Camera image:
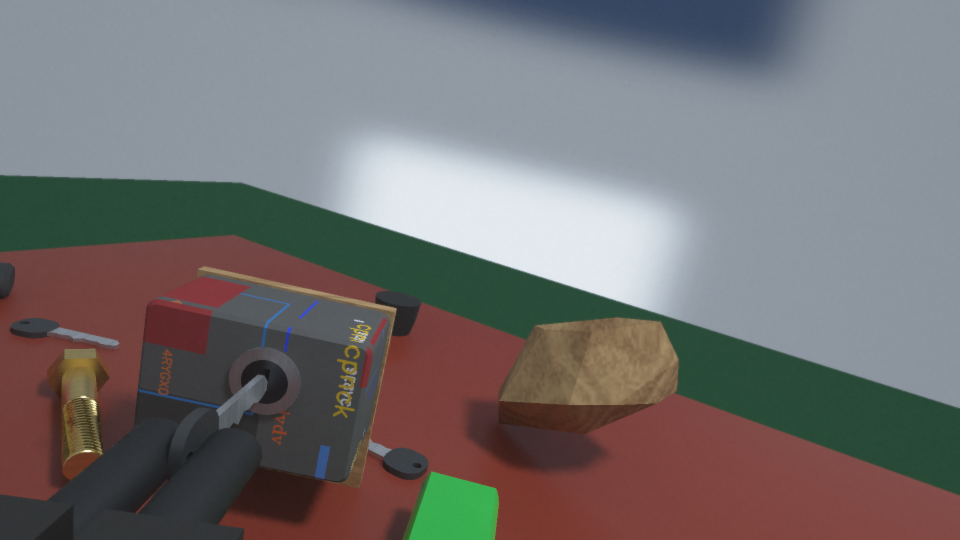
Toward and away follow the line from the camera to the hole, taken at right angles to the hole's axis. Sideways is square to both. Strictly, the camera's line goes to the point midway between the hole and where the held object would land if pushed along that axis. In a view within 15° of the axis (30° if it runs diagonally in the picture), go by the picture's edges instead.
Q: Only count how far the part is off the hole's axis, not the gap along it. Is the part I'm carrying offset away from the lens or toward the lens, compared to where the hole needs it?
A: It's offset away from the lens.
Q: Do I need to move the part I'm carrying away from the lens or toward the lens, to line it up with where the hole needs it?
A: I need to move it toward the lens.
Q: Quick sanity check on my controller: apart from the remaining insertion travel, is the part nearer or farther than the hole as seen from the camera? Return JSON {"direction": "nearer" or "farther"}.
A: {"direction": "farther"}
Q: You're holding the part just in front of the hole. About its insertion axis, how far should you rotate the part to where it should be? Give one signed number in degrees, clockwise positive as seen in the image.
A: +4°
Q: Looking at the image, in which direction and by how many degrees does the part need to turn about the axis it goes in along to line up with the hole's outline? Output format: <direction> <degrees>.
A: clockwise 4
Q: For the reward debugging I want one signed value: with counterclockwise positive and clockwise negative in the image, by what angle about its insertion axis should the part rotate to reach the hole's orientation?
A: -4°
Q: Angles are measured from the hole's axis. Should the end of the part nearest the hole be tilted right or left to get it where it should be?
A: left
